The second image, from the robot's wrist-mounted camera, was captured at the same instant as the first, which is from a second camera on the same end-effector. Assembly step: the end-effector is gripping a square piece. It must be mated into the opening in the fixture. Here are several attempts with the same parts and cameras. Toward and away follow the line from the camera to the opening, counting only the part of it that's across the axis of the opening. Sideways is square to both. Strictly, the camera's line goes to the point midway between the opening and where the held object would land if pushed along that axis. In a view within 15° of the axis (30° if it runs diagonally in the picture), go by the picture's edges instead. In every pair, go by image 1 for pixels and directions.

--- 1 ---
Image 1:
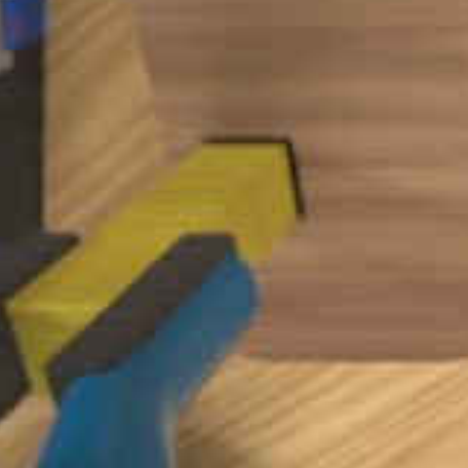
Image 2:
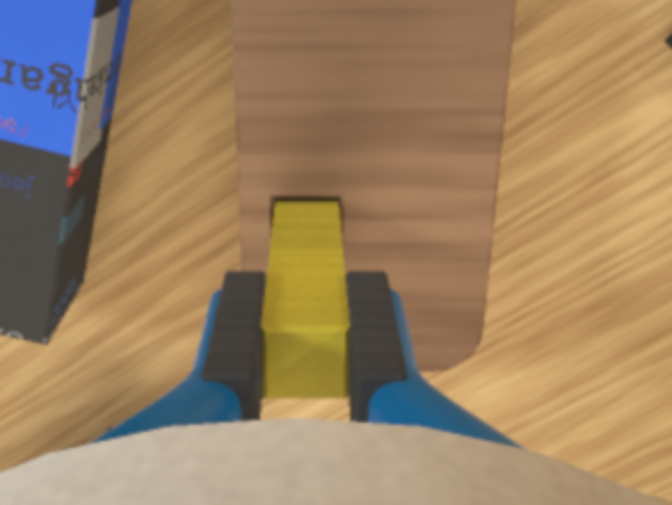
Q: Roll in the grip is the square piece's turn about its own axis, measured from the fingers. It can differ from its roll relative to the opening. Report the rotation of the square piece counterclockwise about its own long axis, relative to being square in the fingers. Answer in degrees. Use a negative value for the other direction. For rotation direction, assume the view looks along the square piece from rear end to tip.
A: 0
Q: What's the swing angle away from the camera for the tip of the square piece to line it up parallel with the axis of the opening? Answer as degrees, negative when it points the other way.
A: 0
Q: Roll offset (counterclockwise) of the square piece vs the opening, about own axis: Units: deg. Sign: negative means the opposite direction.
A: 0
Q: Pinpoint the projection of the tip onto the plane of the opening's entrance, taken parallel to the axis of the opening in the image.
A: [253, 179]

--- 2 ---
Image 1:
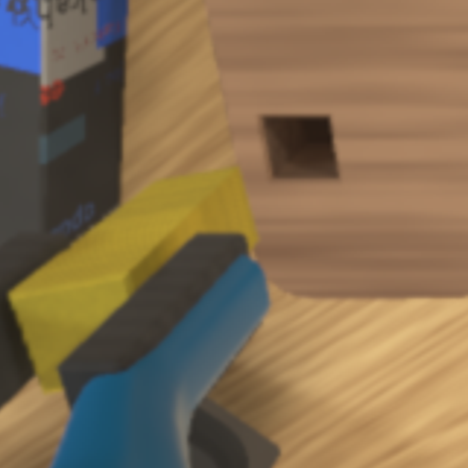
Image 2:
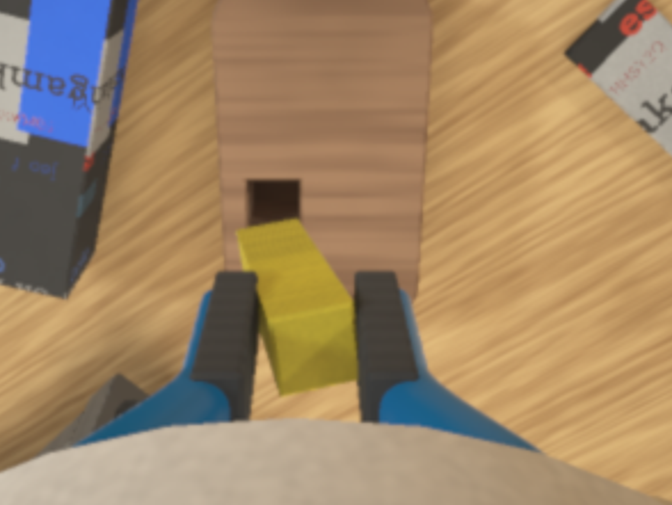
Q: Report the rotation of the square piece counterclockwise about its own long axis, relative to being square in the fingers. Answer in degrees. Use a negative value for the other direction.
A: 8
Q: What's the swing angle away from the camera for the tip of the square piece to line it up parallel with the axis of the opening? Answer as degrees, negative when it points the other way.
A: -14
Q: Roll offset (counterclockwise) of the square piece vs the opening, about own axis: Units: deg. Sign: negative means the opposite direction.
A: 7
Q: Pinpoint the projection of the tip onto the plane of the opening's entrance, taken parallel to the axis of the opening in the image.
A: [301, 122]

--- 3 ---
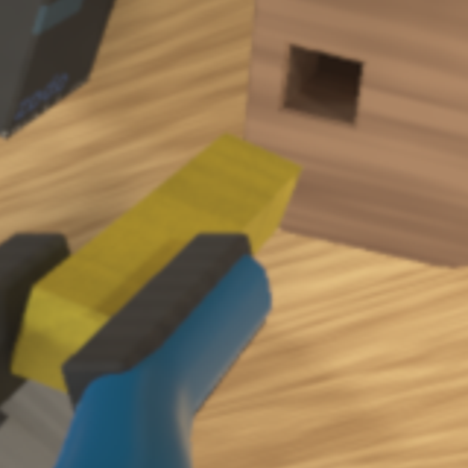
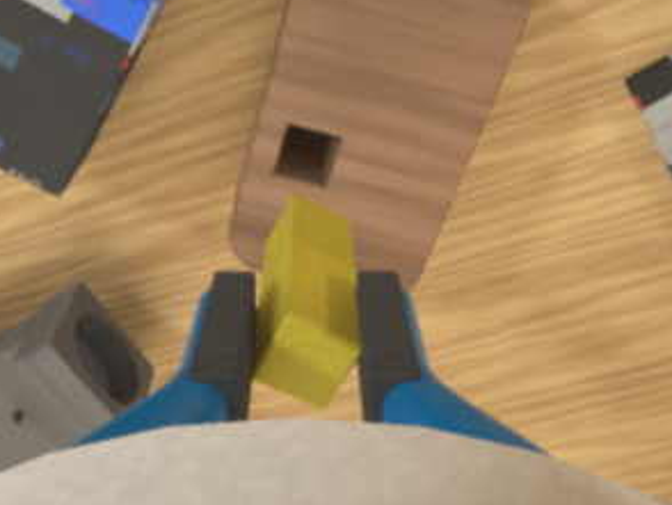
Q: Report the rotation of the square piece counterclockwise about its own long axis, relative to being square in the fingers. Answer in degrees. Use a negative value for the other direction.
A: -28
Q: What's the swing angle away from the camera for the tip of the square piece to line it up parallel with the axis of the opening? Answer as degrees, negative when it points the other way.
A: -3
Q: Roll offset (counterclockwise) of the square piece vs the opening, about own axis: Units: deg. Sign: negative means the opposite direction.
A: -12
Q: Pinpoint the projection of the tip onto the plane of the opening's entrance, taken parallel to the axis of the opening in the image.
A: [323, 96]

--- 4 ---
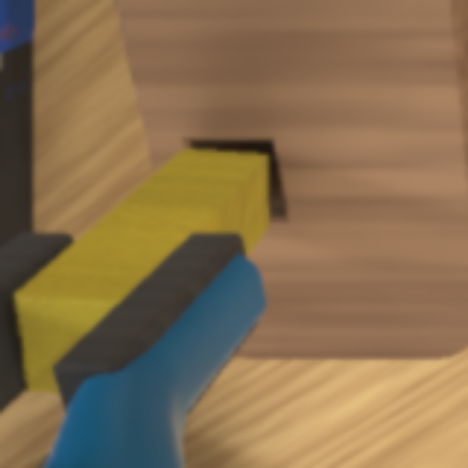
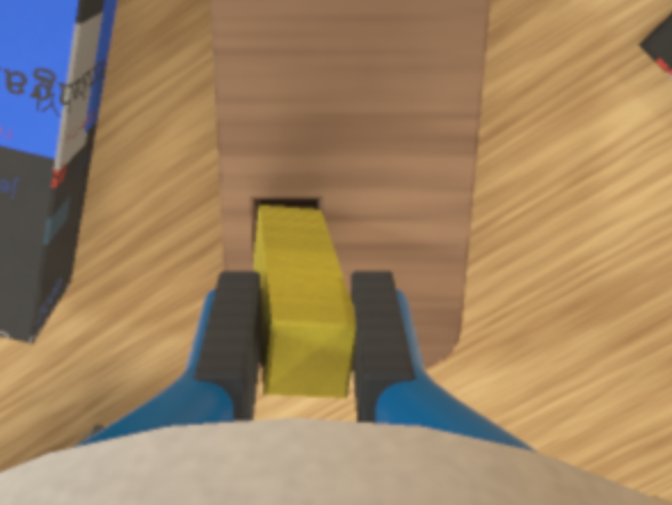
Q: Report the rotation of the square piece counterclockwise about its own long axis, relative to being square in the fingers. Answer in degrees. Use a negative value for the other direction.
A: -7
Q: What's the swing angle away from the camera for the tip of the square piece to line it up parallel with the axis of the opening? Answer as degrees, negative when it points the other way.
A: -6
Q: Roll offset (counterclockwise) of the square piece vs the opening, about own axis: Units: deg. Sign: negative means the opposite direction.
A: -7
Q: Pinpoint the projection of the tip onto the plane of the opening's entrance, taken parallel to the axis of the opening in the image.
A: [236, 179]

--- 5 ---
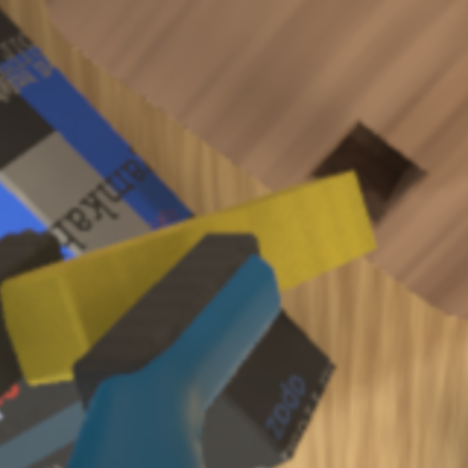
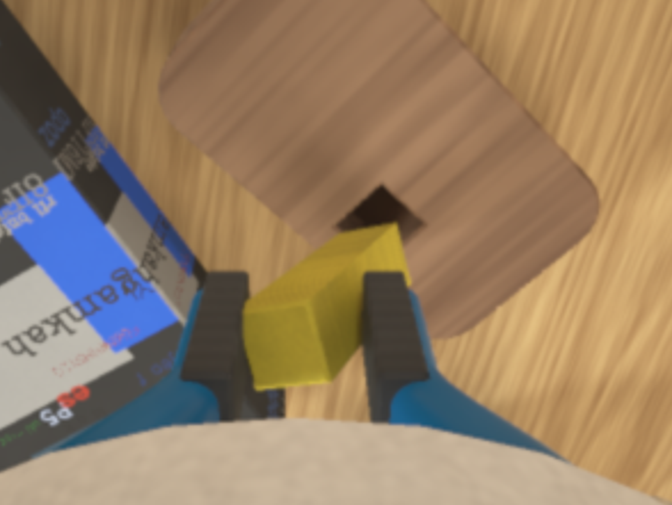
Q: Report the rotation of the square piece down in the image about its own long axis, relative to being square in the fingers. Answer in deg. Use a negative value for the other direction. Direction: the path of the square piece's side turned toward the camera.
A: -16
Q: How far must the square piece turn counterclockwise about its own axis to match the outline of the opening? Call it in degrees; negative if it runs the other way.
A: 27
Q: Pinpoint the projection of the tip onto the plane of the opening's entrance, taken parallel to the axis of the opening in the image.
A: [355, 186]

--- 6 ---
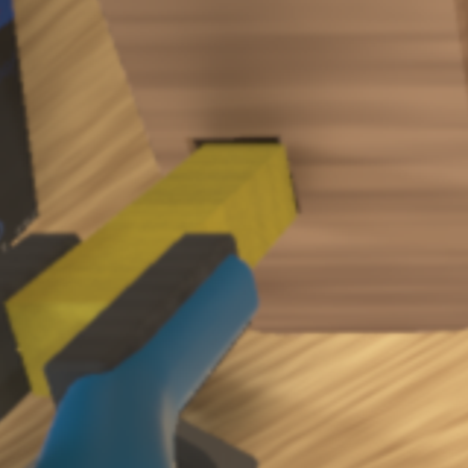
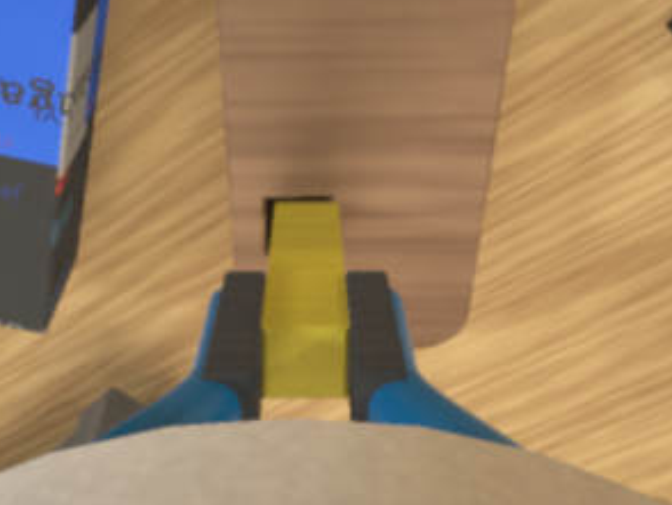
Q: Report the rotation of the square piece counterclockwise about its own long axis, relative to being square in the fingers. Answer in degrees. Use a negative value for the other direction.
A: 0
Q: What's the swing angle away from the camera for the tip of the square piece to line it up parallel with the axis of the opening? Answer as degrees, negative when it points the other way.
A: -8
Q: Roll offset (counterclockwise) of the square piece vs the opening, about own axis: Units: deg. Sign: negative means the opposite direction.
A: 0
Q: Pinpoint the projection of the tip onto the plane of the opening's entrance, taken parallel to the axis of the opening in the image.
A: [256, 175]
